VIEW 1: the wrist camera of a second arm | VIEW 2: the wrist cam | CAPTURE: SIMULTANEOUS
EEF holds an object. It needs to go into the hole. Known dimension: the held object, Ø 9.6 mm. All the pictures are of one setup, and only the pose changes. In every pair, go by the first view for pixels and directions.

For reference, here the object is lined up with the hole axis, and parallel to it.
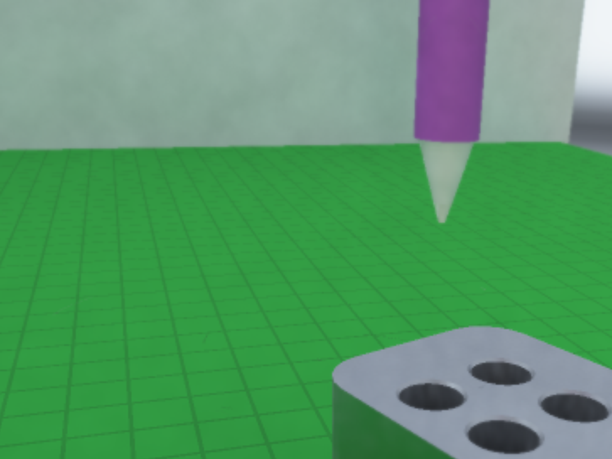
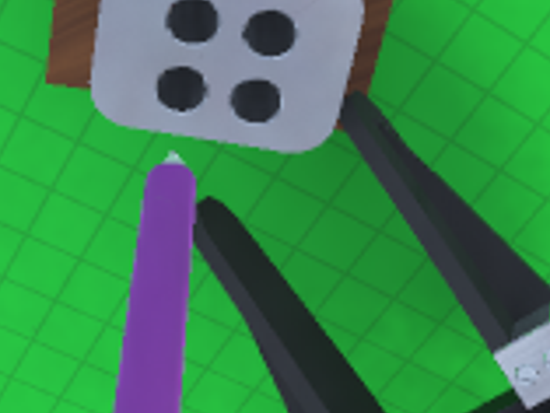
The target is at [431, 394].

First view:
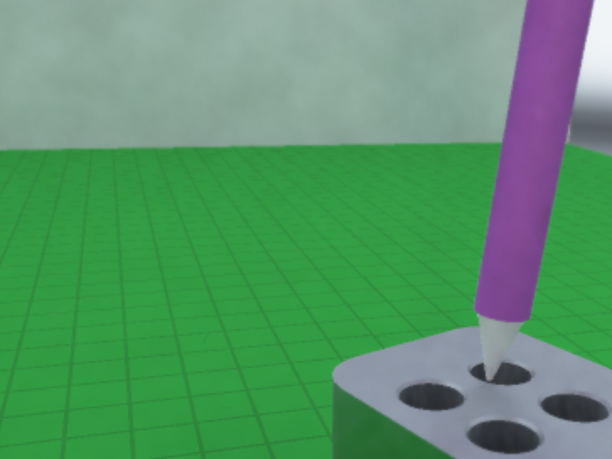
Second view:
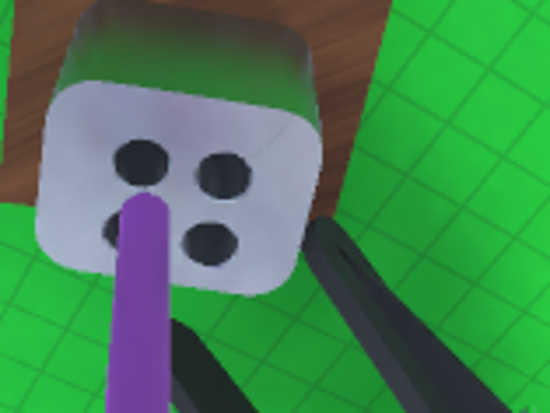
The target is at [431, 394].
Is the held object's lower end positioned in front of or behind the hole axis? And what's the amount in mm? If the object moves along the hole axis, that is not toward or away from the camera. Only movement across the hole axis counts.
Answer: Behind, 7.2 mm
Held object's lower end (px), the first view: [489, 379]

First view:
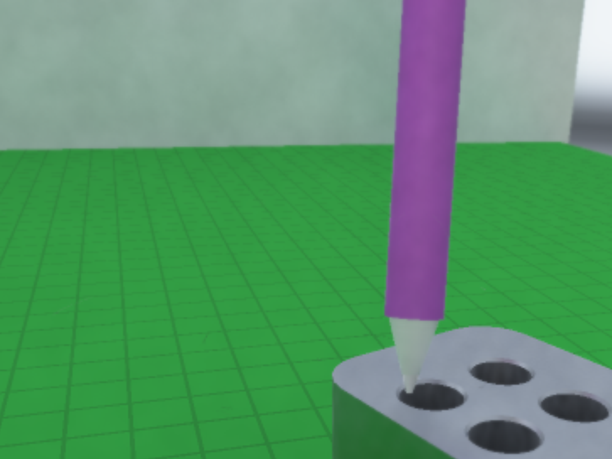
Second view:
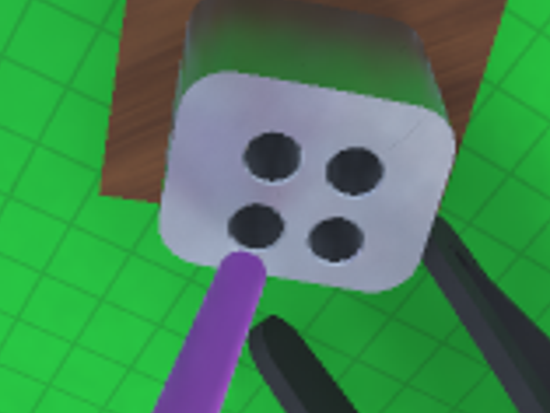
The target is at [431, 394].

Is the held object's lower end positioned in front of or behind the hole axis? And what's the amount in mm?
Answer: In front, 3.0 mm
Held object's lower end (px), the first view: [409, 392]

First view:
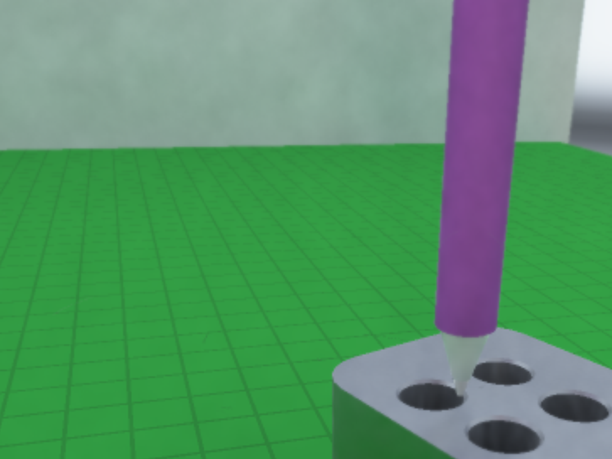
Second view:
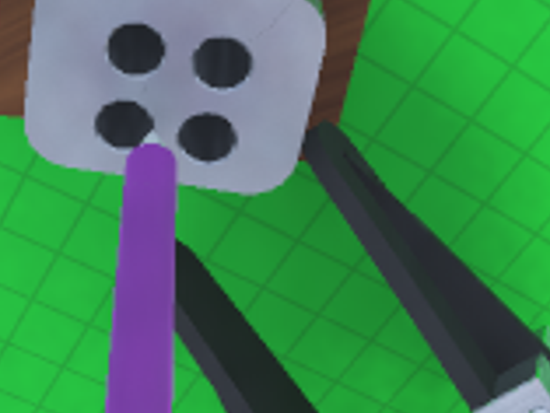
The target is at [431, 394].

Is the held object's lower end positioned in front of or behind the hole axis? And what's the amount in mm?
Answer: In front, 3.5 mm
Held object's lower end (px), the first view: [460, 394]

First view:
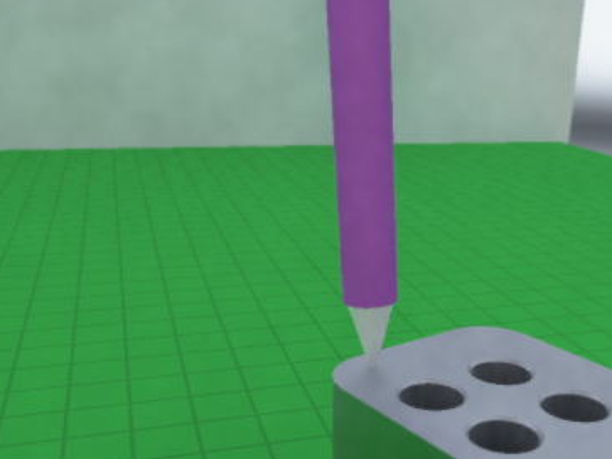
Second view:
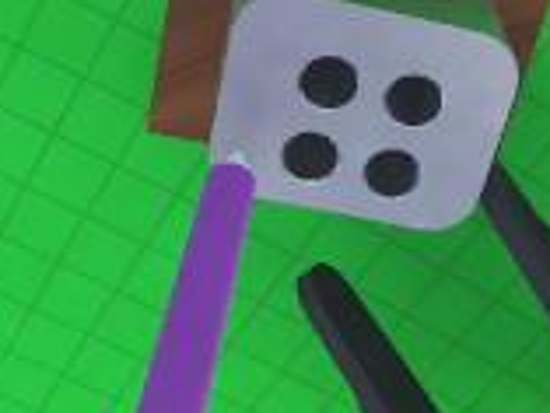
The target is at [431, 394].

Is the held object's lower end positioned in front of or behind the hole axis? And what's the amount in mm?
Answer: Behind, 9.6 mm
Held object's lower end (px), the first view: [373, 367]

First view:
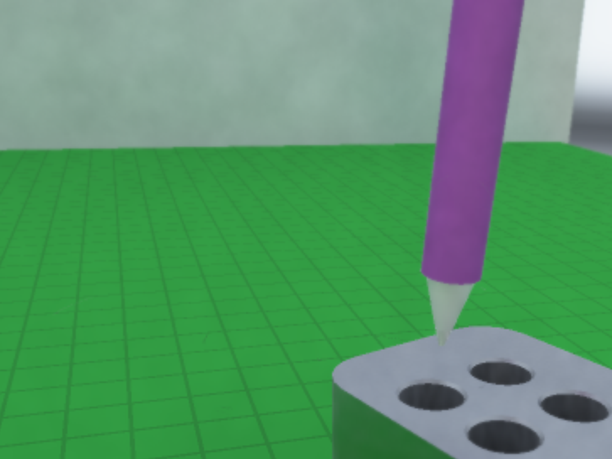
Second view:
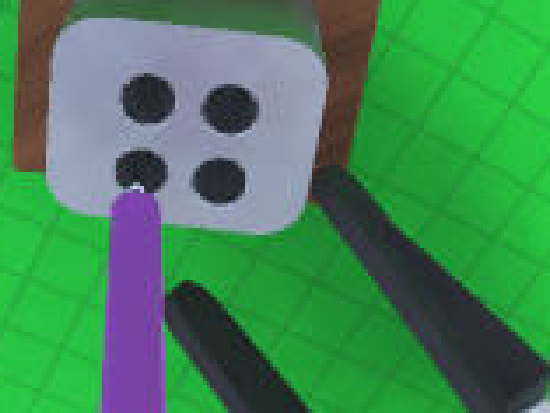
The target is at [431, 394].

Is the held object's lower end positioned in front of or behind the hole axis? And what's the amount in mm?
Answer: Behind, 1.6 mm
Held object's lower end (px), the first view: [441, 344]
